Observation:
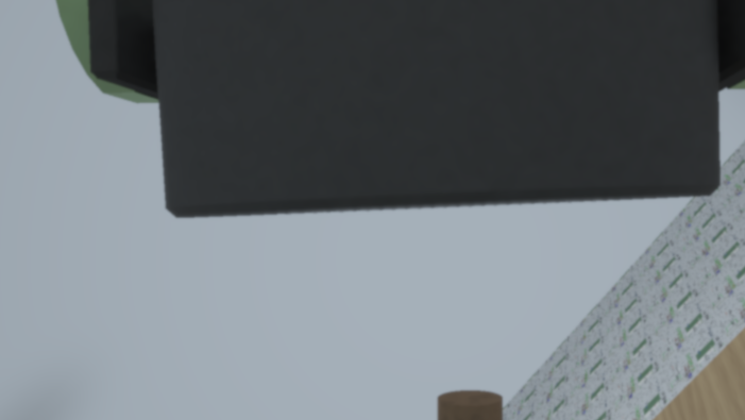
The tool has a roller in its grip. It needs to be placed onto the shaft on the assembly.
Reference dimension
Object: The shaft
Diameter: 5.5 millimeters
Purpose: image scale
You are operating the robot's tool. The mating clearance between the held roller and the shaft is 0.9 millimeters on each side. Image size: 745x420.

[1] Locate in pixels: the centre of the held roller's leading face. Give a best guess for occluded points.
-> (442, 207)
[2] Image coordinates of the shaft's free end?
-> (470, 397)
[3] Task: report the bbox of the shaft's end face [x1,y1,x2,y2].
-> [437, 390, 502, 405]
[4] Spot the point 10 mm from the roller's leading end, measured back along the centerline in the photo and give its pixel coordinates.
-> (438, 96)
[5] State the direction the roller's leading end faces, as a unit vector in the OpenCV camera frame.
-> [0.04, 1.00, 0.06]
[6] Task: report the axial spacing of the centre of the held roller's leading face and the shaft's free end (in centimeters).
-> 1.6
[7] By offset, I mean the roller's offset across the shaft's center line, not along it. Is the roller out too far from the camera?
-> Yes
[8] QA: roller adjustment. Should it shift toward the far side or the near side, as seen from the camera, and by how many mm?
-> Near side, 6 mm
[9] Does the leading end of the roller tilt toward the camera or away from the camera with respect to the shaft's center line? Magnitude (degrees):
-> 0°
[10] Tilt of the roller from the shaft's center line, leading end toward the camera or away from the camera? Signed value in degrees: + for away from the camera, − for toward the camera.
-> 0
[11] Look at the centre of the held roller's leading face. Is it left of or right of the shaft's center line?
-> Left
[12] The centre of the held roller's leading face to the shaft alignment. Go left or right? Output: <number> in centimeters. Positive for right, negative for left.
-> +0.2
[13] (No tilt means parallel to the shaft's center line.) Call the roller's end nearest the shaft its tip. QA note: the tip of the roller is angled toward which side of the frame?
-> Right
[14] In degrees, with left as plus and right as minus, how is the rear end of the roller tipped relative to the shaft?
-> +2°
